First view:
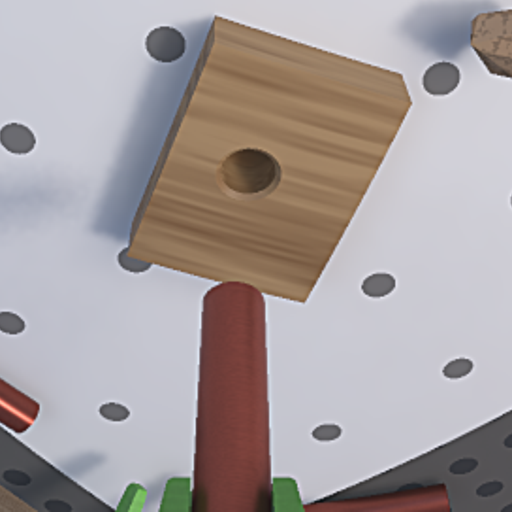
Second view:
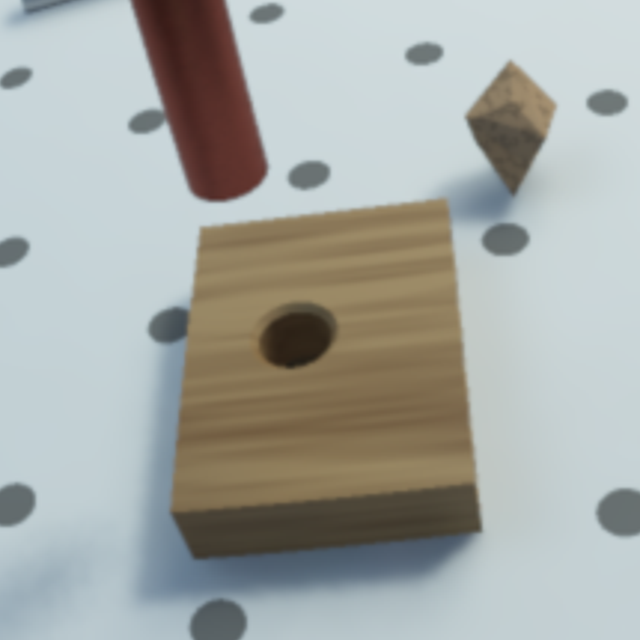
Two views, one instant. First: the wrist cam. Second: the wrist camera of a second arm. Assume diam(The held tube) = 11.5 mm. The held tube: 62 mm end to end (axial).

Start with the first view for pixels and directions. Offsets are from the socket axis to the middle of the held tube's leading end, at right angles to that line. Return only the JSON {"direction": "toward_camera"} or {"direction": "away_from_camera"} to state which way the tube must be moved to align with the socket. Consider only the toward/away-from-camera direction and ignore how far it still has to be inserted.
{"direction": "toward_camera"}

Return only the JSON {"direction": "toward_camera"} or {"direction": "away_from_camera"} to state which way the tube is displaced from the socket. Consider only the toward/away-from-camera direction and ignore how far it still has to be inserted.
{"direction": "away_from_camera"}

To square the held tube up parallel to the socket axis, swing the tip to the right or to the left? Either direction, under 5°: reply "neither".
neither

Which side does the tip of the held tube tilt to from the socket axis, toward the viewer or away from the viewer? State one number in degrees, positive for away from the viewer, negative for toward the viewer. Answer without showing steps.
1.1

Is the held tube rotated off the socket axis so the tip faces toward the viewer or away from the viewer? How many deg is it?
1.1° away

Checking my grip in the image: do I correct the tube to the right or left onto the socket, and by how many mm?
Right, 3.3 mm

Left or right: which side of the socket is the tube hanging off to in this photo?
left

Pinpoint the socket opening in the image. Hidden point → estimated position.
(248, 174)

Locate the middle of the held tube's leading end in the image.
(233, 304)

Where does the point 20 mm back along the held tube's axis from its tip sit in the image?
(233, 381)

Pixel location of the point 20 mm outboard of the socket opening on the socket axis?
(249, 231)

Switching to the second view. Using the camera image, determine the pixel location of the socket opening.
(293, 334)

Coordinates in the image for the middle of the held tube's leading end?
(227, 174)

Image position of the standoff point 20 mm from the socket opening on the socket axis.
(268, 244)

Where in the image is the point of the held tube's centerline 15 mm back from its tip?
(201, 84)

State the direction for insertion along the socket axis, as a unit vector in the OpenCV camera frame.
[0.06, 0.73, 0.68]

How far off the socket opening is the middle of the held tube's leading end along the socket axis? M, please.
0.0376 m

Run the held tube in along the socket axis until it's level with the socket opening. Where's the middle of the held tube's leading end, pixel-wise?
(281, 356)

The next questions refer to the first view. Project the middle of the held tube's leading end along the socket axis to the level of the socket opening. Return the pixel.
(233, 187)

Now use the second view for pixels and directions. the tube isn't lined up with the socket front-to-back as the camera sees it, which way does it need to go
back, away from the camera

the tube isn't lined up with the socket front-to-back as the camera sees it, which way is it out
forward, toward the camera
